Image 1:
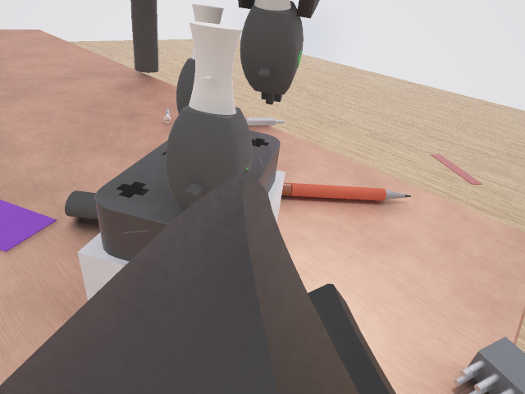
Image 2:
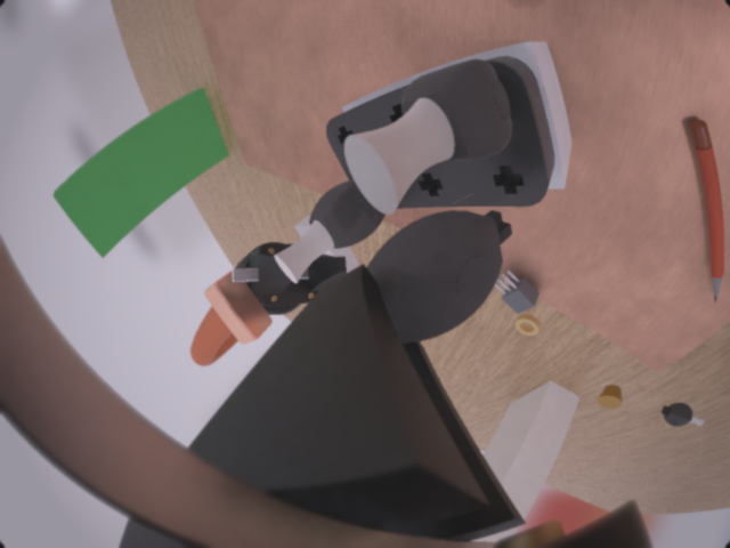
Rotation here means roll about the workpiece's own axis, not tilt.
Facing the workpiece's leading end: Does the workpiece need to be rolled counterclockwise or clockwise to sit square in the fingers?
Clockwise
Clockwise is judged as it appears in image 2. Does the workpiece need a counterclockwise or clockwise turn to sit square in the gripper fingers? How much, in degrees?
8° counterclockwise
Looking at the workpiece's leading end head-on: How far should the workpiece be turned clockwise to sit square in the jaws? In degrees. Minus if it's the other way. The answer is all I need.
8
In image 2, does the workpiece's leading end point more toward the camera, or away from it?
Away
